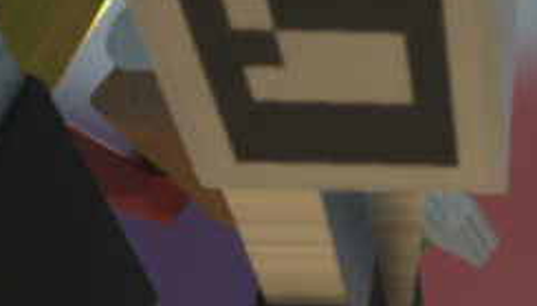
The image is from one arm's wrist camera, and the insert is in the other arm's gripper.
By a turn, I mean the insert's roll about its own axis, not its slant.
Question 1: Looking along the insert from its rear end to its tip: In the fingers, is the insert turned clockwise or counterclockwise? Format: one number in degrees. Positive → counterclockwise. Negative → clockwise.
5

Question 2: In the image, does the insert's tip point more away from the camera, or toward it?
toward
